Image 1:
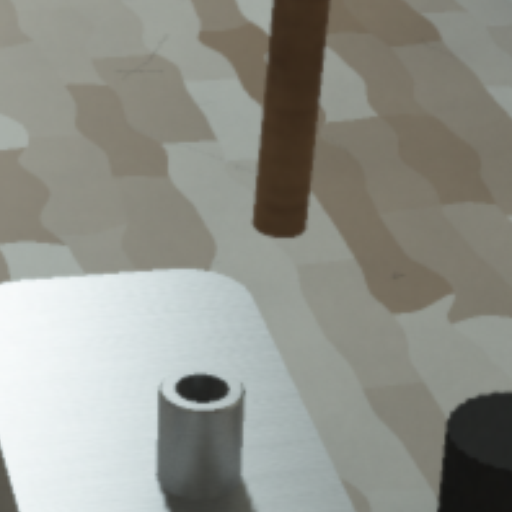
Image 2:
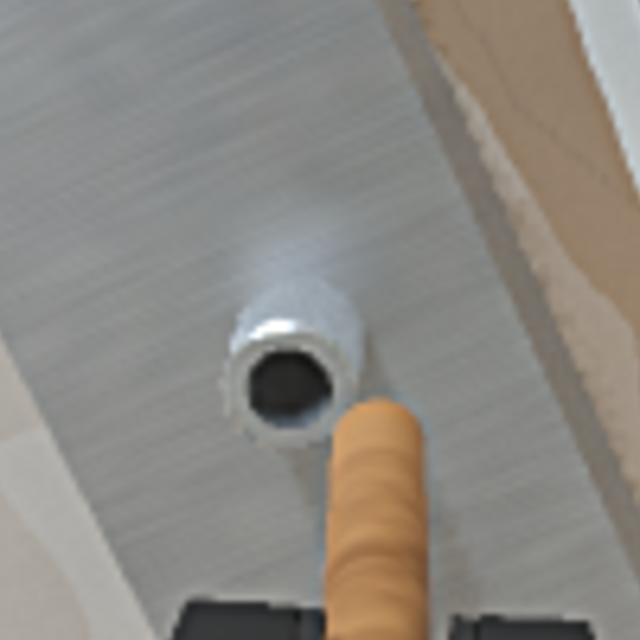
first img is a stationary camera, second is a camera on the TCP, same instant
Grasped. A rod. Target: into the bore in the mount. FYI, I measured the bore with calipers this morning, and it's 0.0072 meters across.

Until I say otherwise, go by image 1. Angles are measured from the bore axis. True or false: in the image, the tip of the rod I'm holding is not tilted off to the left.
False
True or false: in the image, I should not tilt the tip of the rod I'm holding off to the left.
True
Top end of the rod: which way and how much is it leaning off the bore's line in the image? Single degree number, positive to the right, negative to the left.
2.1°
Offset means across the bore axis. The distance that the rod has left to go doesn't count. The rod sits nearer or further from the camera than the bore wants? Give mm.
Further, 2 mm.
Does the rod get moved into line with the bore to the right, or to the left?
left
